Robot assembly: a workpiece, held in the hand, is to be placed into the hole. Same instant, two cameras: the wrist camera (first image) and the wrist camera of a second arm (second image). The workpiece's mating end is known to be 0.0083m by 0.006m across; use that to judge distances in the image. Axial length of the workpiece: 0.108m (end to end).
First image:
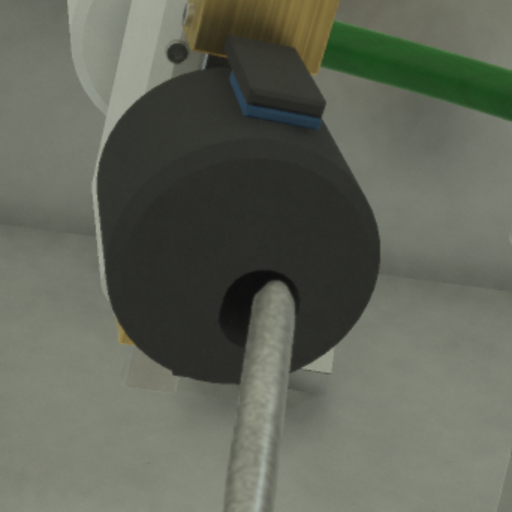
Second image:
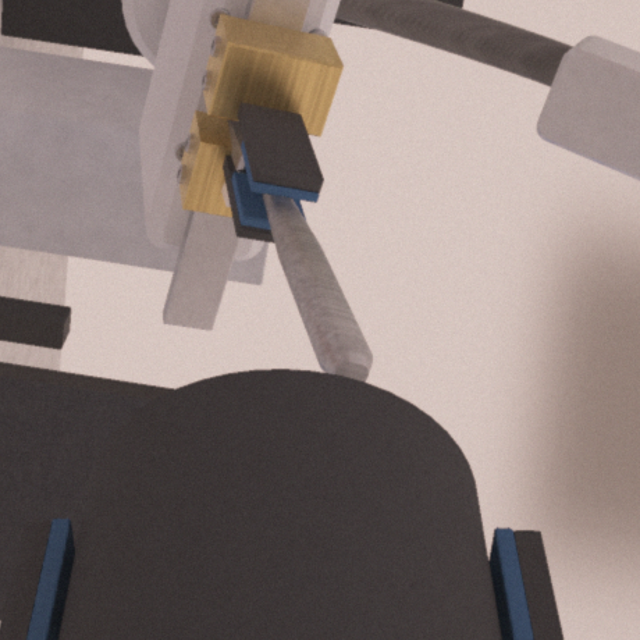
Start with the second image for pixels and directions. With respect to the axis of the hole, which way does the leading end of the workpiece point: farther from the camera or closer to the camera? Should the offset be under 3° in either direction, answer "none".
Closer
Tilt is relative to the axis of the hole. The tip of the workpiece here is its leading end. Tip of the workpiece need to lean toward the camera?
No
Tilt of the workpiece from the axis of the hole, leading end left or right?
Right
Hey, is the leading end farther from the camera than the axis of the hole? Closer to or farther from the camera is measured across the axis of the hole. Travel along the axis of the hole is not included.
Yes
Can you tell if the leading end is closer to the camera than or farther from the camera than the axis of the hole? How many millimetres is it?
6.0 mm farther
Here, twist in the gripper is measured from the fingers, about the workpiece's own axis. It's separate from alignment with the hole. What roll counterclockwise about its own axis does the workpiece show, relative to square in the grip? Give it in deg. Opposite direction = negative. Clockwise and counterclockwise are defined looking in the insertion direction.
5
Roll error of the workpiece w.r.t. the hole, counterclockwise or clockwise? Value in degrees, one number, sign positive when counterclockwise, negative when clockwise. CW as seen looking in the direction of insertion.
20
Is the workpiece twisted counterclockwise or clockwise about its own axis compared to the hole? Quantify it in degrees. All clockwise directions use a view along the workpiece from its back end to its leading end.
20° counterclockwise
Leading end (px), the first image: [276, 294]
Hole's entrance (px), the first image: [259, 310]
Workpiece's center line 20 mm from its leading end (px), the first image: [265, 380]
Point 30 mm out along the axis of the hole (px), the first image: [290, 408]
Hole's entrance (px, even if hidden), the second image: [230, 474]
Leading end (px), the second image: [351, 373]
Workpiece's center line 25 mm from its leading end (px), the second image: [318, 294]
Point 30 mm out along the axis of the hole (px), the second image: [240, 315]
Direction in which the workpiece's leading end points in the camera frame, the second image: [0.15, 0.39, -0.91]
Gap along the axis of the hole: 24.4 mm
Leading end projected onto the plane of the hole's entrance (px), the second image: [359, 507]
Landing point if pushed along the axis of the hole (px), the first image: [251, 222]
